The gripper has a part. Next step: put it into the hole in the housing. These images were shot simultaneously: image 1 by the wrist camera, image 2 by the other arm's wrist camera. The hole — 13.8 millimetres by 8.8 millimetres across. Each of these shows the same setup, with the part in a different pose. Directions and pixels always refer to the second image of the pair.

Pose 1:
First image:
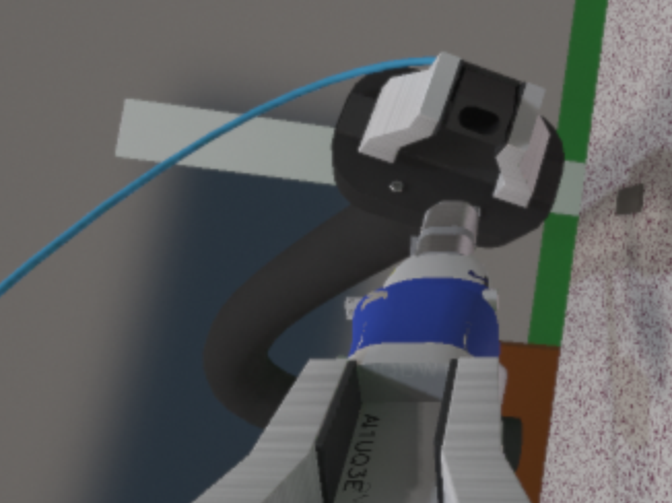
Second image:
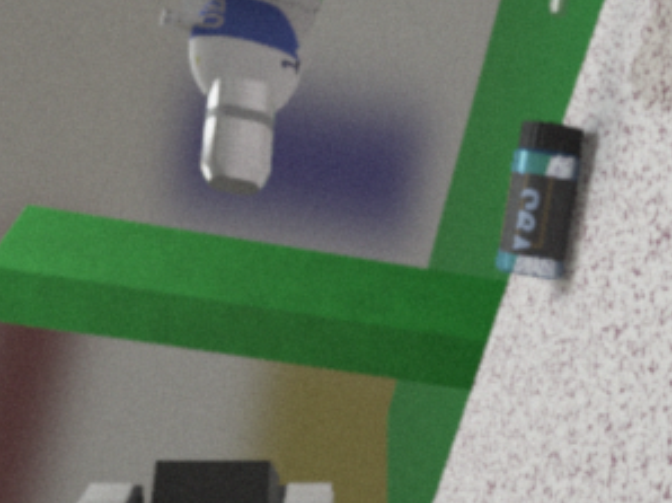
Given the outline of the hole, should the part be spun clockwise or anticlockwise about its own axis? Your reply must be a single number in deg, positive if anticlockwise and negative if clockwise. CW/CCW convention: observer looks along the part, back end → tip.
-22.4
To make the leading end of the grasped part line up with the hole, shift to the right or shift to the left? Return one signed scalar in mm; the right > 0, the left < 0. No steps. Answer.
2.1
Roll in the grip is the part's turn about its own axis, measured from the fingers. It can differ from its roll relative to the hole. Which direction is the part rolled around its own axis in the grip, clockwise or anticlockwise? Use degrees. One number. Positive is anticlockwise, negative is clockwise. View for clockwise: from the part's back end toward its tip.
0.0
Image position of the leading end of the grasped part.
(234, 185)
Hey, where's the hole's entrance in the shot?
(220, 468)
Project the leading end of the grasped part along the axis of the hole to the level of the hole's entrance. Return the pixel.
(207, 468)

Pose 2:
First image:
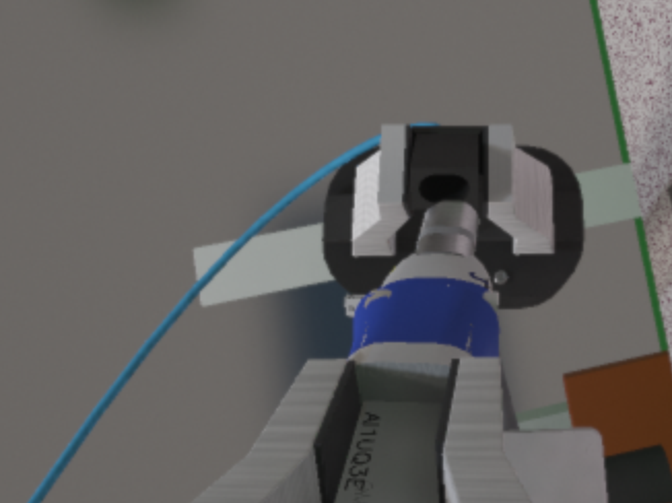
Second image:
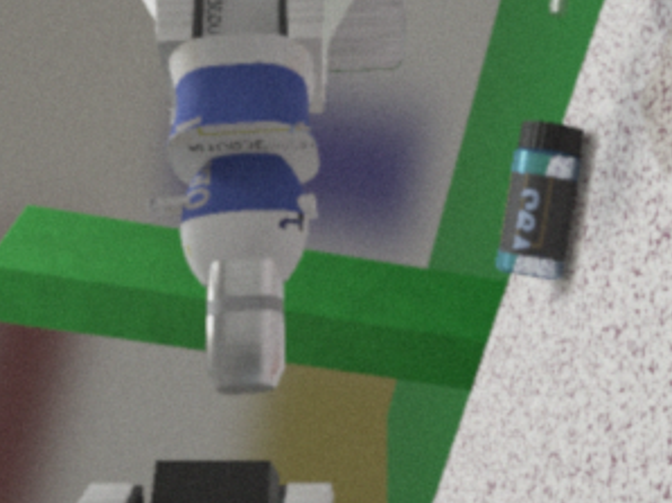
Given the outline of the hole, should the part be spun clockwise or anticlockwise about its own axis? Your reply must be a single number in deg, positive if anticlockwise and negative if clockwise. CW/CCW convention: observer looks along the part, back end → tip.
0.3
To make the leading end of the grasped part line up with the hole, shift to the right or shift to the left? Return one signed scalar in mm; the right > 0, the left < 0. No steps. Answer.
-3.2
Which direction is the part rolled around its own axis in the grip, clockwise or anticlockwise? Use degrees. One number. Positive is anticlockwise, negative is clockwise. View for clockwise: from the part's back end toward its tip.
-3.3
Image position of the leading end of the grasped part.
(245, 389)
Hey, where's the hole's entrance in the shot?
(220, 468)
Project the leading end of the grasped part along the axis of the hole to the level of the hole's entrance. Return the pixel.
(239, 469)

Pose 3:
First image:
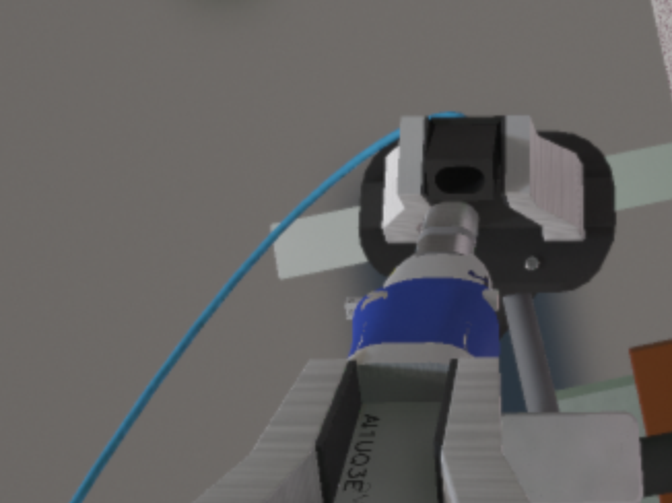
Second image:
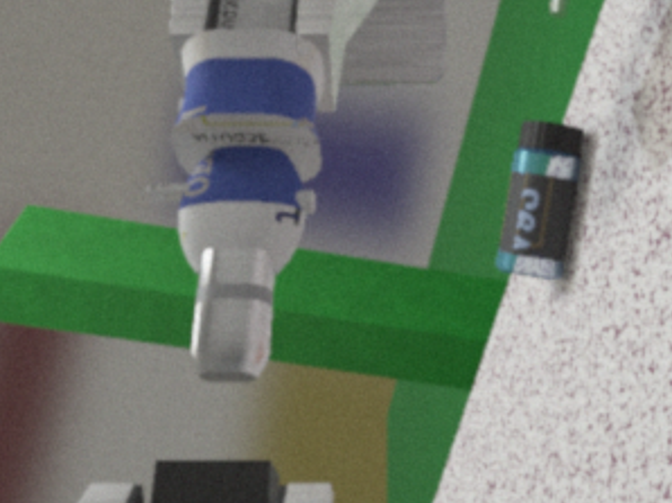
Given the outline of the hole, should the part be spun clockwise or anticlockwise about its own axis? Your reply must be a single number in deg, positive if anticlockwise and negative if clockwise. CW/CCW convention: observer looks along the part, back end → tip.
0.0
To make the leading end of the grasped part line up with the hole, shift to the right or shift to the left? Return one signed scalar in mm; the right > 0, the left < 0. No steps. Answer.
0.0
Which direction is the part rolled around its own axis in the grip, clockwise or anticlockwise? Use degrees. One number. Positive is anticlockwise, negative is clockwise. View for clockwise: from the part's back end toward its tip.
0.0
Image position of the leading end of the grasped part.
(228, 377)
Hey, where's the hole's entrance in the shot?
(220, 468)
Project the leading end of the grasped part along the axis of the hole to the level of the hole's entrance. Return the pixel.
(220, 468)

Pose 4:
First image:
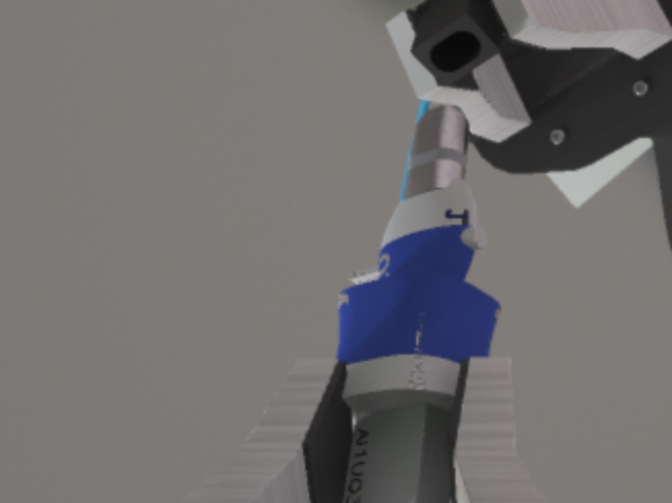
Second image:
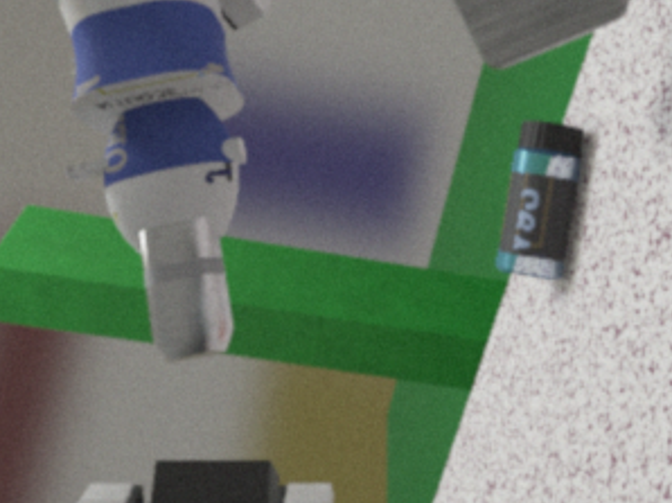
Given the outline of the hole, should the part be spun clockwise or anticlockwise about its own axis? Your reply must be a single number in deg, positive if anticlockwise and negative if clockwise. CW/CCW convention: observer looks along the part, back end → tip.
5.3
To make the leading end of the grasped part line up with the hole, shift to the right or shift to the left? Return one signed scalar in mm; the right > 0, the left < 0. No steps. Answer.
5.6
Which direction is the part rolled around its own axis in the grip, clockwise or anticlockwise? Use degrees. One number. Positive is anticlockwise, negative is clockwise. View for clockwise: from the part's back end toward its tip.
30.5
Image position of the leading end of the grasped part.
(196, 356)
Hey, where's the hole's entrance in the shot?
(220, 468)
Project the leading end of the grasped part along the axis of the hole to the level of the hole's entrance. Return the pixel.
(185, 463)

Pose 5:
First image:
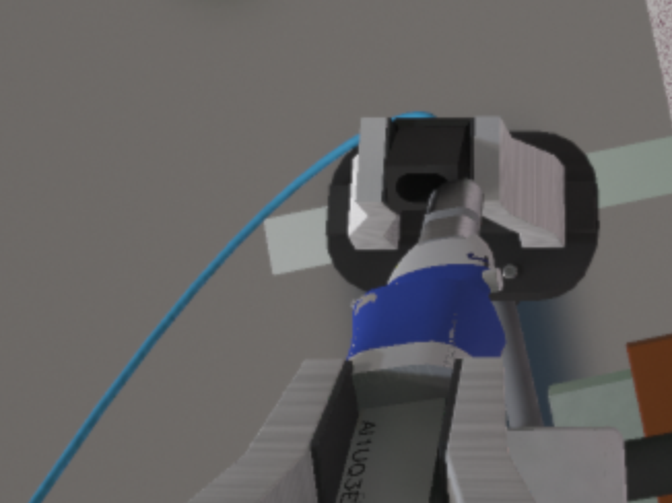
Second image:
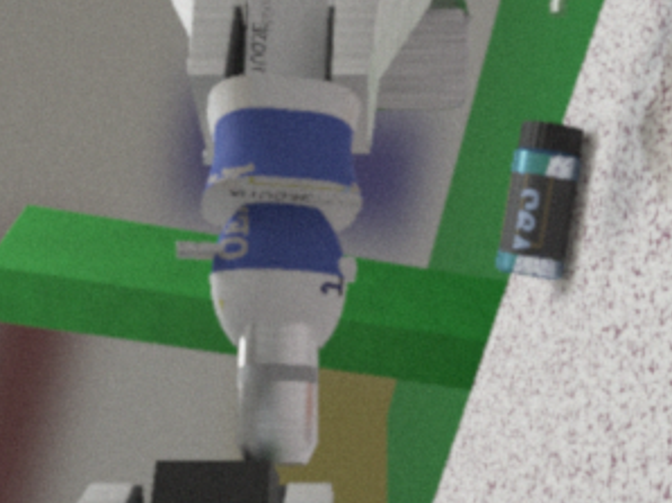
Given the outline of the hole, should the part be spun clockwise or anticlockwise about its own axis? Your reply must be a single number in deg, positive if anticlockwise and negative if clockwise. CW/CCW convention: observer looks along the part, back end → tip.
-12.9
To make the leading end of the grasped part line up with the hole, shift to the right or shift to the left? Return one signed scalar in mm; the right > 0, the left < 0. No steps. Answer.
-9.0
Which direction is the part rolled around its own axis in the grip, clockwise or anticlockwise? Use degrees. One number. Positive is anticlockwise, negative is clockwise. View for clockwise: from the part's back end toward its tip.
12.9
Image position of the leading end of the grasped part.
(275, 464)
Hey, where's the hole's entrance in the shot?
(220, 468)
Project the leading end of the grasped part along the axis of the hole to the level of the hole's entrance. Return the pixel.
(275, 467)
